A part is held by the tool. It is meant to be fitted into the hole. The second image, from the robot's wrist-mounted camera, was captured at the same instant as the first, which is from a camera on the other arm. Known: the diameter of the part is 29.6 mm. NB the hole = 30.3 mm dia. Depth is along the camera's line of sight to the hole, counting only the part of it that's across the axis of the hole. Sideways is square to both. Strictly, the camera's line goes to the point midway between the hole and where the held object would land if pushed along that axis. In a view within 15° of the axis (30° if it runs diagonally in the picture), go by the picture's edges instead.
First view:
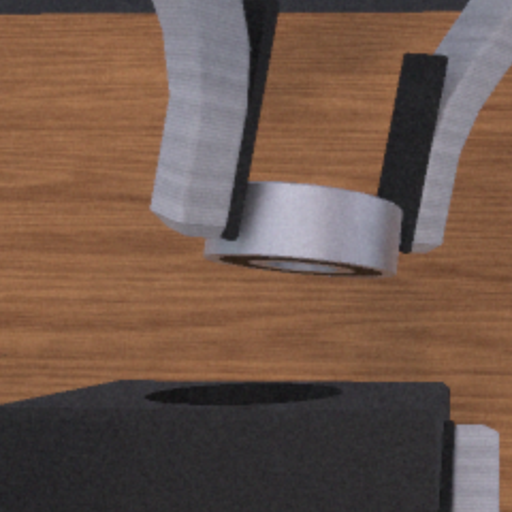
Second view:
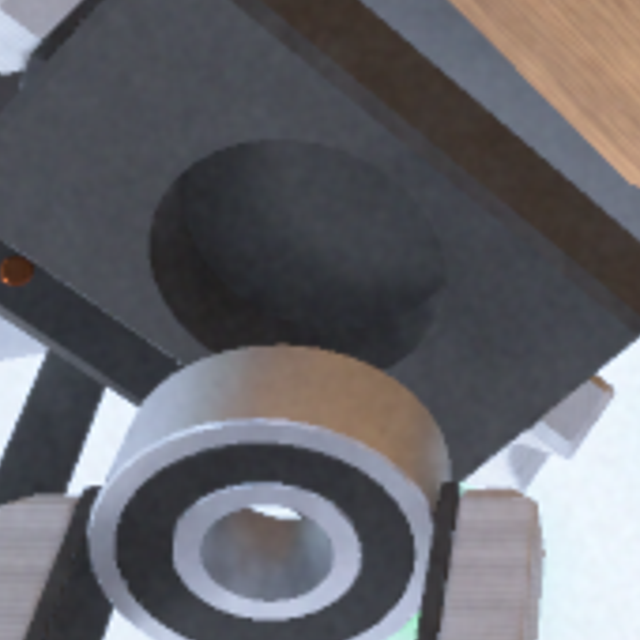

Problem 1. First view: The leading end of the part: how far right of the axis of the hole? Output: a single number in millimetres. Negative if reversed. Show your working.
Leading end at (302, 267), hole at (247, 392)
Gap along the axis ≈ 20.0 mm
Pushed straight in, it lands at (297, 396)
Its miss has a component of 50.7 px right
Scale that way ≈ 6.61 px/mm
Offset = 50.7 / 6.61 = 7.7 mm
So: 7.7
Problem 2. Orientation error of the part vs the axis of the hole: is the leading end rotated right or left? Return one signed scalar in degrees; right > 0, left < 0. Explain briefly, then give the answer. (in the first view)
Leading end at (302, 267)
10 mm back along its center line: (309, 205)
If it were straight, that would be at (305, 204)
The difference has a component of 5.0 px right
At about 6.44 px/mm, that's 5.0 / 6.44 = 0.8 mm
Its back end leans asin(0.8 / 10) = 5° that way, so its leading end points left
So: -5
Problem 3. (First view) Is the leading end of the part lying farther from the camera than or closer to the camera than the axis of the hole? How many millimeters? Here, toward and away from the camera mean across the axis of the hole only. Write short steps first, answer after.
The first view: leading end at (302, 267), hole at (247, 392)
The second view: leading end at (289, 473), hole at (299, 268)
Let g be the gap along the axis, d the offset away from the first view's camera, and s the offset to the right in the first view
s ≈ 7.7 mm
In the first view it looks 19.1 mm out along the axis: 0.99 g + 0.11 d = 19.1
In the second view it looks 17.7 mm out along the axis: 0.59 g - 0.81 d + 0.02 s = 17.7
Solving: g = 20.1 mm, d = -7.0 mm
So: 7.0 mm closer
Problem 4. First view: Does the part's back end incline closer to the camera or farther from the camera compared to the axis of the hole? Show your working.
If it were straight, the part would be seen about 93° from end-on
It's seen about 95° from end-on
Its back end leans 95 - 93 = 2° farther from the camera, so its leading end points closer to the camera
So: farther
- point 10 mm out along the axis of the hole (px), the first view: (250, 329)
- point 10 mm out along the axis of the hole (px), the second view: (271, 324)
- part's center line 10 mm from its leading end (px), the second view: (268, 550)
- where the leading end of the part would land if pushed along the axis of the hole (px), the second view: (340, 346)
